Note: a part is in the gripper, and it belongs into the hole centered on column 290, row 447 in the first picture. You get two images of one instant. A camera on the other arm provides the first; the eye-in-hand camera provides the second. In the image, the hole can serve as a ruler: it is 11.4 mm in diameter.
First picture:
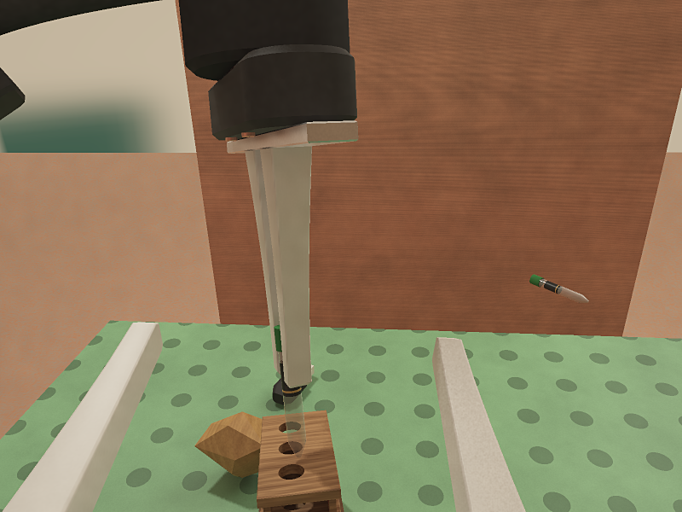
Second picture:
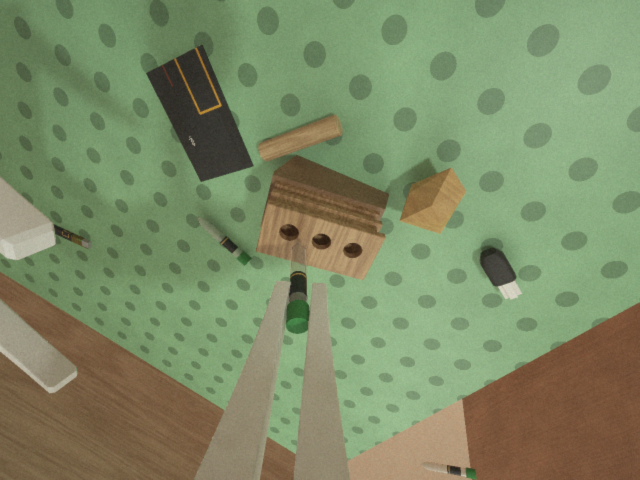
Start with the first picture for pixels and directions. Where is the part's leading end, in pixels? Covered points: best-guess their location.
[298, 456]

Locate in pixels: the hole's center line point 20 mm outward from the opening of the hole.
[287, 408]

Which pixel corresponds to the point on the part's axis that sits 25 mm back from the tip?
[293, 402]

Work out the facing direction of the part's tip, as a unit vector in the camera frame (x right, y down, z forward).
[0.09, 0.99, 0.10]

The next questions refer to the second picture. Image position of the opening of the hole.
[321, 241]

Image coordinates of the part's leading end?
[298, 243]

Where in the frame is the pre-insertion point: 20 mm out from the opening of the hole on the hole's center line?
[319, 263]

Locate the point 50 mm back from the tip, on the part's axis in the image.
[298, 308]

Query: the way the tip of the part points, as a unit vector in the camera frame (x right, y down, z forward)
[-0.07, -0.56, 0.83]

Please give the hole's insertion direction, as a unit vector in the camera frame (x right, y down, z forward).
[0.03, -0.56, 0.83]

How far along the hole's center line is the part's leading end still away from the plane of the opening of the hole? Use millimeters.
3 mm

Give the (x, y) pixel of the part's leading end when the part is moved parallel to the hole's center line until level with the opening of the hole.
[299, 240]

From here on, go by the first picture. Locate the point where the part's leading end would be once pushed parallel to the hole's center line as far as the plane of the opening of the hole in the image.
[299, 461]

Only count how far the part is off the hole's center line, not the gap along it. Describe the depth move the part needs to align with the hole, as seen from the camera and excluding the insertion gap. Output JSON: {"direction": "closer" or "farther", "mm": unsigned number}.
{"direction": "farther", "mm": 13}

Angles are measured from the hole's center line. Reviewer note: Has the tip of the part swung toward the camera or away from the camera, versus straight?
The tip has swung 5.3° toward the camera.

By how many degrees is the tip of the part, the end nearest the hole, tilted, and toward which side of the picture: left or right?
1.6° to the right

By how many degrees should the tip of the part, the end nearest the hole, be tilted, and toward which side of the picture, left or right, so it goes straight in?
1.6° to the left

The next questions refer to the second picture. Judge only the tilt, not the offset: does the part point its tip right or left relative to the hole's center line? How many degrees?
left, 5.5 deg

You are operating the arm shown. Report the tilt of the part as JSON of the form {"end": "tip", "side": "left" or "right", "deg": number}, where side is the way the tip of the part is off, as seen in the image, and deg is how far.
{"end": "tip", "side": "left", "deg": 5.5}
